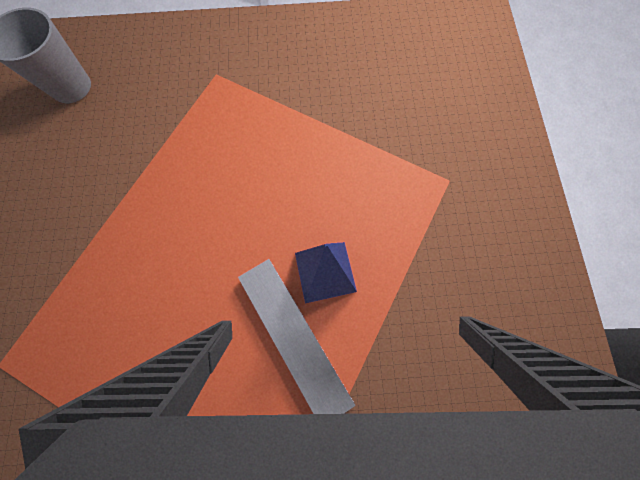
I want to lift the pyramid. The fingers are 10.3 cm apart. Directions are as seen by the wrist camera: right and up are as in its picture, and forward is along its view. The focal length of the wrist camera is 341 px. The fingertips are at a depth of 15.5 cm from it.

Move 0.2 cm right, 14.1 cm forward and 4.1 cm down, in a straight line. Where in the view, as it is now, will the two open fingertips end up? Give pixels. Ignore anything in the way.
(275, 334) and (394, 332)

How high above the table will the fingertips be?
6.0 cm

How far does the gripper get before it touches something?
All the way
